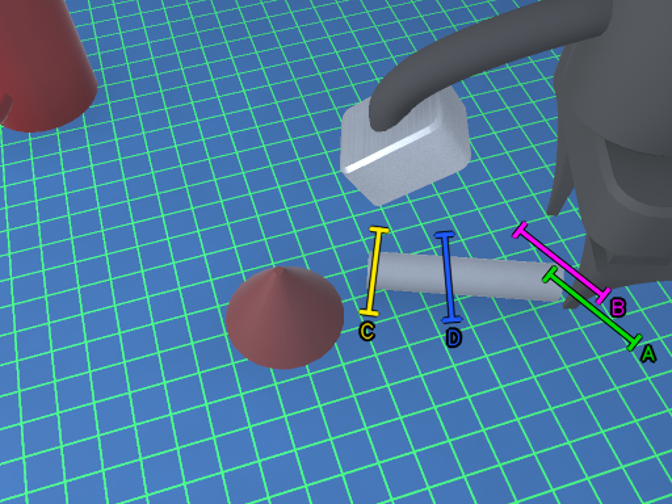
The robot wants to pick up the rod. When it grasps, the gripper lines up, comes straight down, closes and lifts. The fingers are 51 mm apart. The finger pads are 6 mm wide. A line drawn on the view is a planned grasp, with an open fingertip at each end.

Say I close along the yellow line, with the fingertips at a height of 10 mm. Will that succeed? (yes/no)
yes
